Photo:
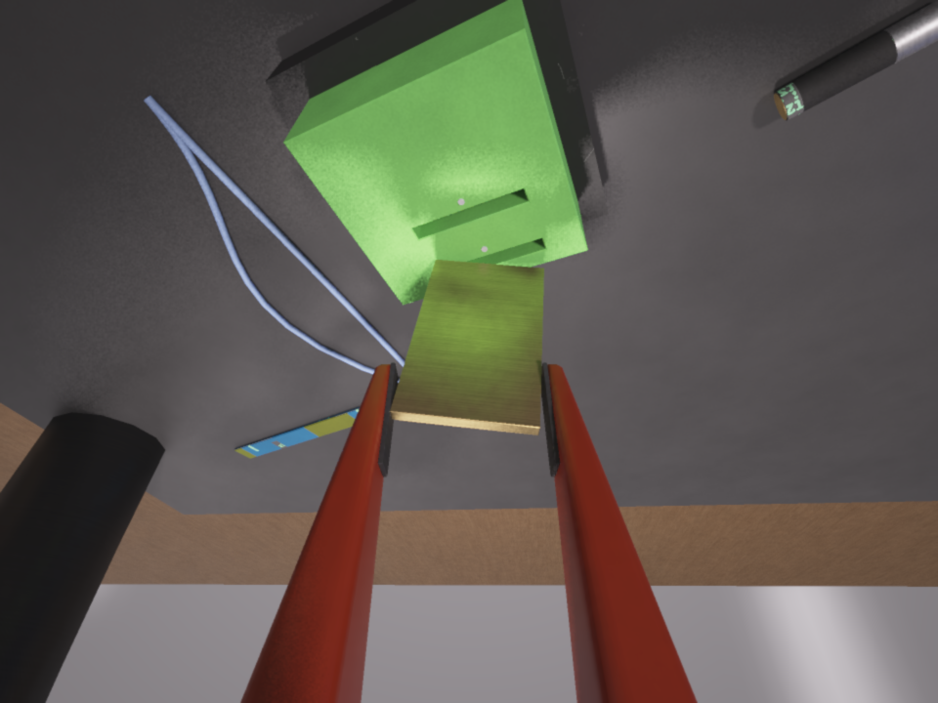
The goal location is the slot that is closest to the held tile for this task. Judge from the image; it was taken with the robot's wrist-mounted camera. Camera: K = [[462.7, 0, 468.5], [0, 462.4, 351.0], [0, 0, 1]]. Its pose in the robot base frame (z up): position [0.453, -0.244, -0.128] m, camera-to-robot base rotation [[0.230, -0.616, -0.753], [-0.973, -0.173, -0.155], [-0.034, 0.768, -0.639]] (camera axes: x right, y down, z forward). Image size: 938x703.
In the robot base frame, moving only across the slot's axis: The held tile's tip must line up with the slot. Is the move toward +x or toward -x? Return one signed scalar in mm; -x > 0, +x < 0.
-0.3
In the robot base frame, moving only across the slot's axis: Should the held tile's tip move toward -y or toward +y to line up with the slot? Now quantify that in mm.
-y, 0.3 mm
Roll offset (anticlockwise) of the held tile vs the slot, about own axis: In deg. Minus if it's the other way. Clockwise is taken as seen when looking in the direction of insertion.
-23
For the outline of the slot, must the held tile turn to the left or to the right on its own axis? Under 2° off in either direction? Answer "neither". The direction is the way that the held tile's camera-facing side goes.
Left
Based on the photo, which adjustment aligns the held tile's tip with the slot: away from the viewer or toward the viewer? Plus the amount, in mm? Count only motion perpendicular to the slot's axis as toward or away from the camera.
Toward, 0.2 mm
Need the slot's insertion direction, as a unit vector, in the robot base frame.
[0.00, 0.00, -1.00]
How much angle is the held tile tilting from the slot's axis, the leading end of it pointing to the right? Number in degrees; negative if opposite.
5
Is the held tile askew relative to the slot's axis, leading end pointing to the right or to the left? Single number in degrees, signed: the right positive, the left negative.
5
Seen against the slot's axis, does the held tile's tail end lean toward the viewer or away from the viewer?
Toward
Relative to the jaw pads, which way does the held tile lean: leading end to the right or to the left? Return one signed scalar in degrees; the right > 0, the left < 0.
7
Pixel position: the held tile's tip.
[489, 267]
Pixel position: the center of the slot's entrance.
[490, 260]
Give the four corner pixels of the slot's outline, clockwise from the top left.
[437, 271], [541, 238], [545, 249], [443, 280]
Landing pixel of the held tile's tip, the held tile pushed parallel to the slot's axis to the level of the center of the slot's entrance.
[489, 261]
